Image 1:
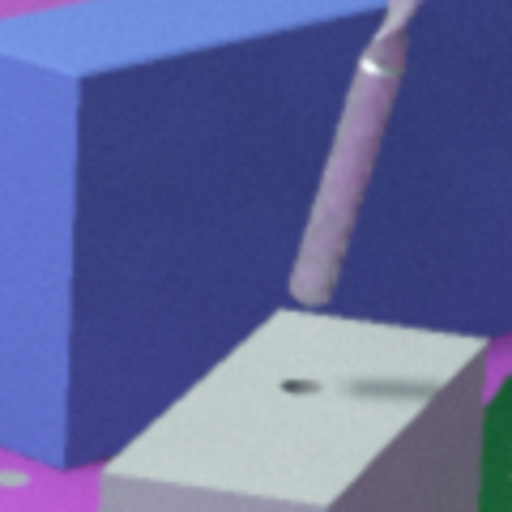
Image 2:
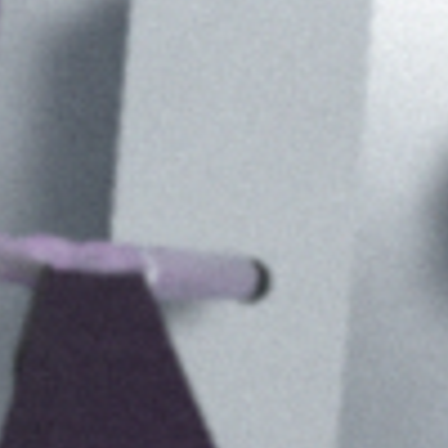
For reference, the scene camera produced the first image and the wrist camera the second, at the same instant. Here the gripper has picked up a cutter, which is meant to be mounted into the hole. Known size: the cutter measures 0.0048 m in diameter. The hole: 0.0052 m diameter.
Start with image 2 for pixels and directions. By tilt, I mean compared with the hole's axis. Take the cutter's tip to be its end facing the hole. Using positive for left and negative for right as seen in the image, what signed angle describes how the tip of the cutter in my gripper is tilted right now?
-15°
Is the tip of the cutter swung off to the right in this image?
Yes.
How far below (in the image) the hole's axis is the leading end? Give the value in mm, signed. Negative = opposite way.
-2.6
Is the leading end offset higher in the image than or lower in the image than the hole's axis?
Higher
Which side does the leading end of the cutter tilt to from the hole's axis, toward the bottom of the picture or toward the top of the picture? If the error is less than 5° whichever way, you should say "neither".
Down
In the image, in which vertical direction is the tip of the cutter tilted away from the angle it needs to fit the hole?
Down
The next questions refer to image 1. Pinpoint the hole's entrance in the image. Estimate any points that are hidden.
(301, 386)
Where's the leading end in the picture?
(308, 295)
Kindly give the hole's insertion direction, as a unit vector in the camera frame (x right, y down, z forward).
[-0.09, 0.96, 0.27]
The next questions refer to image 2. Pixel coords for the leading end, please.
(235, 276)
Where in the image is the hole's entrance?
(247, 281)
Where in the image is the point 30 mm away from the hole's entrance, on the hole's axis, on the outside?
(241, 338)
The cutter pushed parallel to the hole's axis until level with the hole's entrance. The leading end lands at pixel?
(238, 257)
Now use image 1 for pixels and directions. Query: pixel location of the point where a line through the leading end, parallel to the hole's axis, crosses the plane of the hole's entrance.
(303, 395)
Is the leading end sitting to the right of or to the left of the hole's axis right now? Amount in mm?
Right, 0.3 mm
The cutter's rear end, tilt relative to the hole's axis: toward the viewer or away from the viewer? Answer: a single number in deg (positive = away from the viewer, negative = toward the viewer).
-13
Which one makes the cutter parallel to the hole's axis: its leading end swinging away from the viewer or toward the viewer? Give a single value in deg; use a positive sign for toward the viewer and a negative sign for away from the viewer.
13
